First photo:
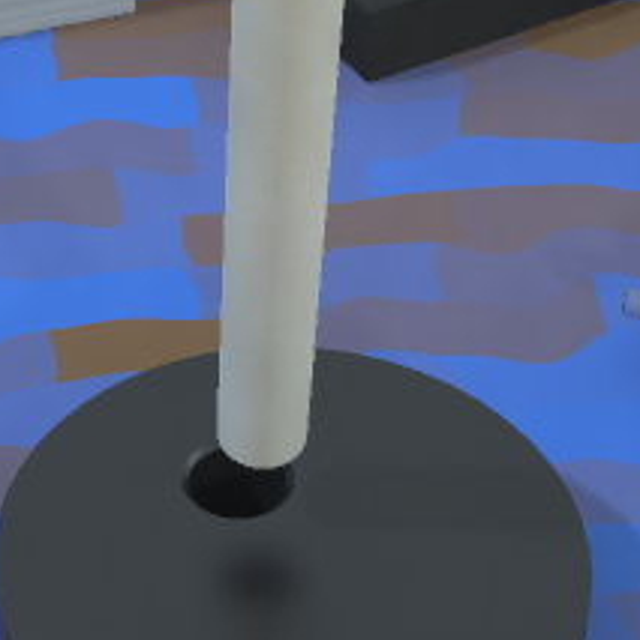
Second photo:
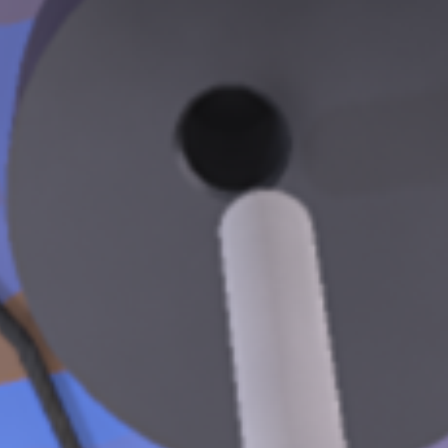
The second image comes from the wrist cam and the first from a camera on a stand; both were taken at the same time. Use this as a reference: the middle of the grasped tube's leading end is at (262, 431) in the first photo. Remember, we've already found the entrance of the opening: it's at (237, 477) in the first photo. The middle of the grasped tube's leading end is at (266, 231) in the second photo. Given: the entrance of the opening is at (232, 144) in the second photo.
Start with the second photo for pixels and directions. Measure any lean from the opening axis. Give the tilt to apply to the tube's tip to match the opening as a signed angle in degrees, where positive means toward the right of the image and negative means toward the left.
+2°
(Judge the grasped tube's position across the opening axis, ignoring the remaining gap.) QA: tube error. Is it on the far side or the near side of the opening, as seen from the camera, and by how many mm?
Far side, 4.3 mm
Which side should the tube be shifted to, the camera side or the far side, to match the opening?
The camera side, 4.3 mm.
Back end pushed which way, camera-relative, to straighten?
Toward the camera.
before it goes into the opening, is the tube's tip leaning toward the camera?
yes
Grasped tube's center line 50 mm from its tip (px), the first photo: (279, 136)
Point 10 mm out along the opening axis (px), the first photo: (238, 417)
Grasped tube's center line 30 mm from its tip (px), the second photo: (290, 416)
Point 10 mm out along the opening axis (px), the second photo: (235, 185)
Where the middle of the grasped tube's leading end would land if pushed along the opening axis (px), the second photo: (262, 180)
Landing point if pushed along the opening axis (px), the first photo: (260, 506)
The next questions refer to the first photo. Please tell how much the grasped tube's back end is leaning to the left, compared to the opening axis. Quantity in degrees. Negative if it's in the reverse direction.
-1
